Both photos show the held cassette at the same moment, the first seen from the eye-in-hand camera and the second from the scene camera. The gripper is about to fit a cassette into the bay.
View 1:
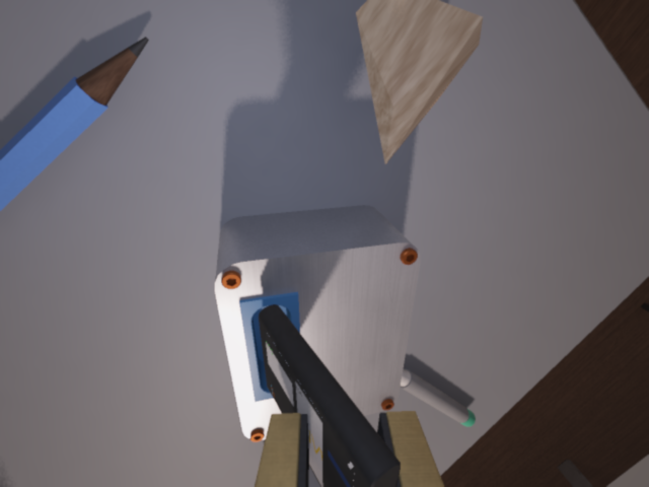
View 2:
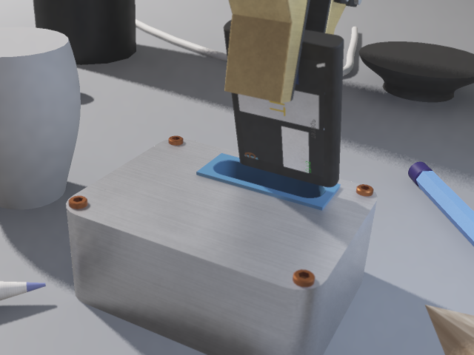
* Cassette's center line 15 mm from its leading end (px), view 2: x=286, y=137
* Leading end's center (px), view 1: x=273, y=348

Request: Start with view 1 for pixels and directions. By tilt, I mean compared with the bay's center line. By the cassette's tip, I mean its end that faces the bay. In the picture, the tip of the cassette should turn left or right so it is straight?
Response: right

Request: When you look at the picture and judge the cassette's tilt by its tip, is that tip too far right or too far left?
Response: The tip is too far left.
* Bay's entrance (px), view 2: x=267, y=177
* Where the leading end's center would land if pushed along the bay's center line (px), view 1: x=271, y=338
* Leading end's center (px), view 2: x=288, y=169
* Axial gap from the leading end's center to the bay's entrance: 5 mm
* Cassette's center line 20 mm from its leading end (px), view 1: x=300, y=392
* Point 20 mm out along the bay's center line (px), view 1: x=281, y=400
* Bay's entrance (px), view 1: x=274, y=352
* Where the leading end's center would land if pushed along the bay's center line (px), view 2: x=286, y=182
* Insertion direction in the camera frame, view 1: [-0.24, -0.46, 0.86]

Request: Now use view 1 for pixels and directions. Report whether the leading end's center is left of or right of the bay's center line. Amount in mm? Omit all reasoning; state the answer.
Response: 0 mm

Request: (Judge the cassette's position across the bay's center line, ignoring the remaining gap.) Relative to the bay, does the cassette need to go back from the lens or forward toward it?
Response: Back from the lens, 7 mm.
